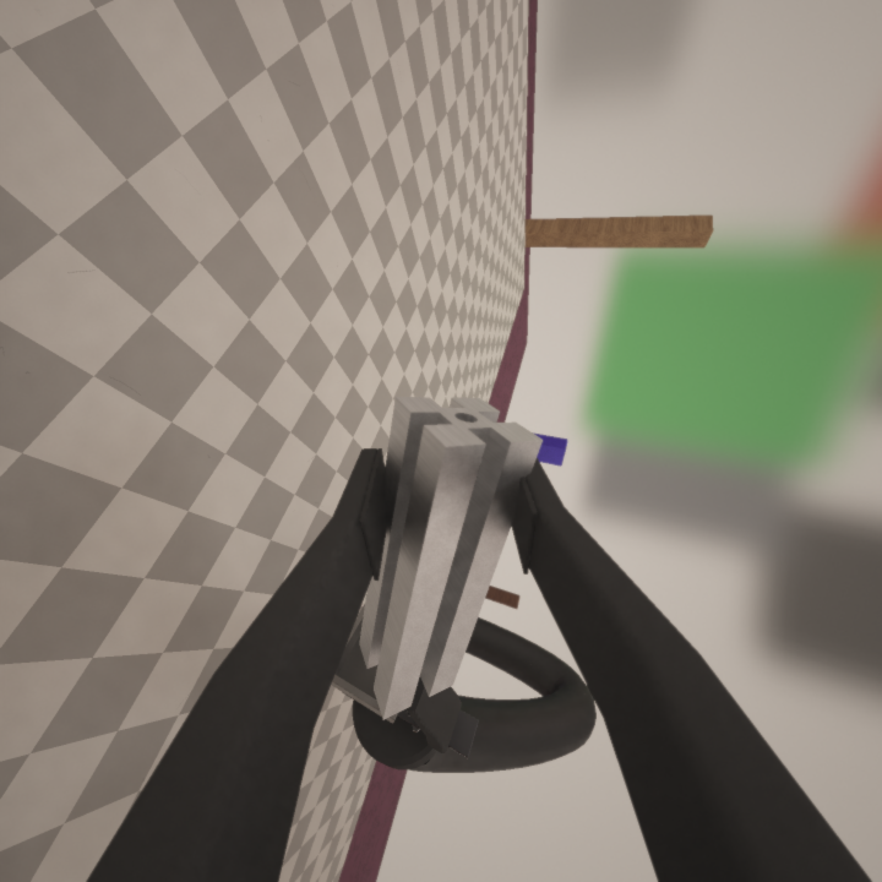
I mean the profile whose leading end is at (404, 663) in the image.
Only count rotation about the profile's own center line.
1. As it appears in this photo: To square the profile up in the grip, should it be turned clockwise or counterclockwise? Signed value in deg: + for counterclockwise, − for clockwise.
-28
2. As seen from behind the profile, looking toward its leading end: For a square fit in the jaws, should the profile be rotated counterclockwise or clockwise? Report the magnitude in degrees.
clockwise, 28°
